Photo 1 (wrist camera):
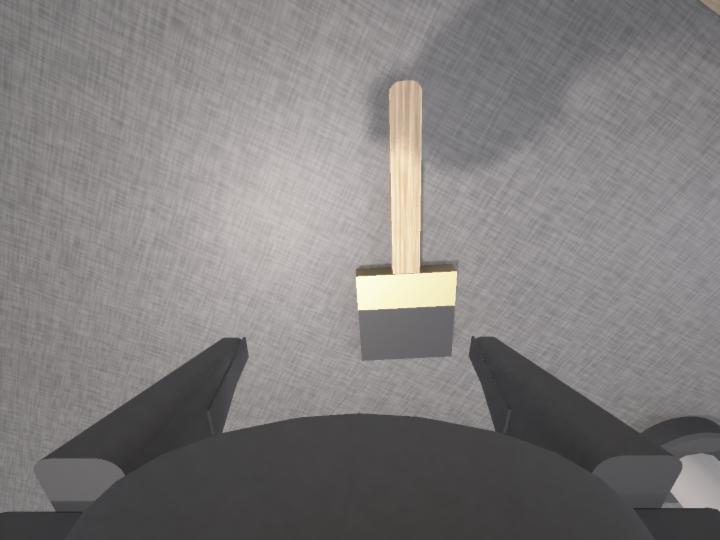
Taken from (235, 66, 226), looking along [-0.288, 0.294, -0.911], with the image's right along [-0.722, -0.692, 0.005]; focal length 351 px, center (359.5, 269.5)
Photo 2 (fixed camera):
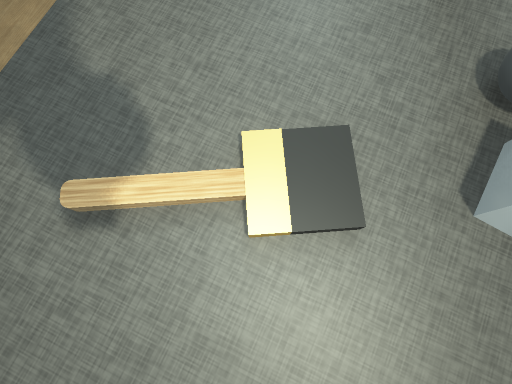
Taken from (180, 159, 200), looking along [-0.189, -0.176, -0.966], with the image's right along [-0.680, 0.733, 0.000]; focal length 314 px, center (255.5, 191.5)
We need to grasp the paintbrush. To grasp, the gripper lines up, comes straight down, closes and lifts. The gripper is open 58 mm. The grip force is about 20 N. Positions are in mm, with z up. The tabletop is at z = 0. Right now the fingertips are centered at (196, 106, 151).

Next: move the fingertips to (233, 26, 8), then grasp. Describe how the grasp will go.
The fingers miss it, and close on air.

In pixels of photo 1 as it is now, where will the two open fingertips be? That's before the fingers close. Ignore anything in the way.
(358, 54) and (467, 54)
